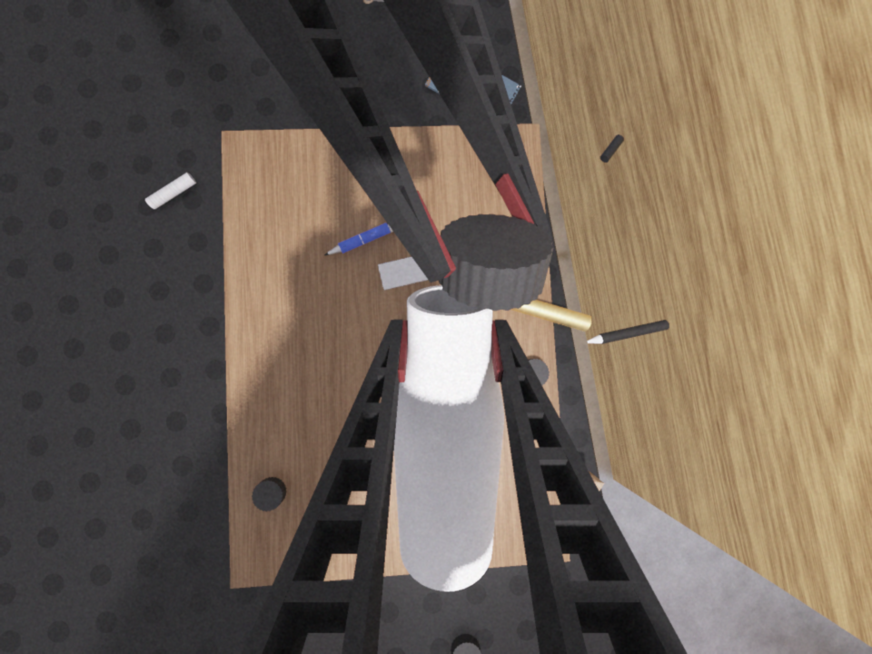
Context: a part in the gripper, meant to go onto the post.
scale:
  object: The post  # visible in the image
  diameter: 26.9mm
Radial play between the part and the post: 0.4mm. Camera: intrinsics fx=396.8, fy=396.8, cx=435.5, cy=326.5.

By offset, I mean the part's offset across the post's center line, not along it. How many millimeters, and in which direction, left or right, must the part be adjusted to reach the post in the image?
12.2 mm, left

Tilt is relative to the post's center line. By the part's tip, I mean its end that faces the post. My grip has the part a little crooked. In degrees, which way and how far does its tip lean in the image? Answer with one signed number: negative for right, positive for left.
2.7°

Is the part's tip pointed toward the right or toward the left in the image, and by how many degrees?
Toward the left, 2.7°

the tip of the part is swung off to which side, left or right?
left

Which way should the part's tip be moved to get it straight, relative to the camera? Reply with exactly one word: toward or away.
toward

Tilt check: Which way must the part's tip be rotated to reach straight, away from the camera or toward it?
The tip must be rotated 14.9° toward the camera.
